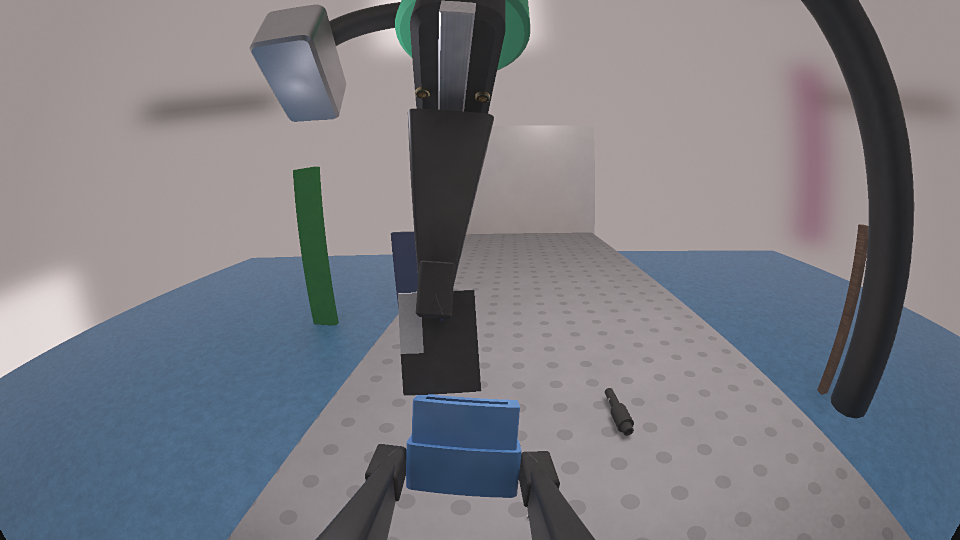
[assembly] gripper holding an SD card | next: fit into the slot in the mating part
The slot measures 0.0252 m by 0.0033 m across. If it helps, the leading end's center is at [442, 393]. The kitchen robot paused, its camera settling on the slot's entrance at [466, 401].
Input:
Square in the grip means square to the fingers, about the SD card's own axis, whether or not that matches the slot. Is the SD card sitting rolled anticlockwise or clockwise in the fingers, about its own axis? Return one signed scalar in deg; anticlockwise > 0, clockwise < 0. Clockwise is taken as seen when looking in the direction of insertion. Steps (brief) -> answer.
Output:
Across its leading end, its midline runs from [403, 395] to [481, 390]
Square in the fingers, that would run from [403, 395] to [481, 390]
So it's rolled about 0°
Final answer: 0
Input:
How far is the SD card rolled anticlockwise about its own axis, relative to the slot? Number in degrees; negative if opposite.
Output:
7
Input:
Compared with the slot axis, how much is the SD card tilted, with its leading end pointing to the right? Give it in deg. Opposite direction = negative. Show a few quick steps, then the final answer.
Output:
Leading end at [442, 393]
20 mm back along its center line: [438, 330]
If it were straight, that would be at [445, 330]
The difference has a component of 7.9 px to the left
At about 3.24 px/mm, that's 7.9 / 3.24 = 2.4 mm
Its back end leans asin(2.4 / 20) = 7° that way, so its leading end points to the right
Final answer: 7
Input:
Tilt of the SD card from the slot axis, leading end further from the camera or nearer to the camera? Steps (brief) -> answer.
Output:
If it were straight, the SD card would be seen about 77° from end-on
It's seen about 81° from end-on
Its back end leans 81 - 77 = 4° further from the camera, so its leading end points nearer to the camera
Final answer: nearer
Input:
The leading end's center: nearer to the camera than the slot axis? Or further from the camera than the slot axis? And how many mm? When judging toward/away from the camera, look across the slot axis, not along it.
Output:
1.4 mm further
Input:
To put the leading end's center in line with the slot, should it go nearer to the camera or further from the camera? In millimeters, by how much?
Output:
1.4 mm nearer
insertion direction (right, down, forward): [-0.06, 0.98, -0.16]
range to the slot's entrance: 10.7 cm
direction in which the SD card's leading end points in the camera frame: [0.07, 0.97, -0.22]
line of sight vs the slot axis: 76 deg
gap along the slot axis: 1.6 mm
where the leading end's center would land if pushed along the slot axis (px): [442, 398]
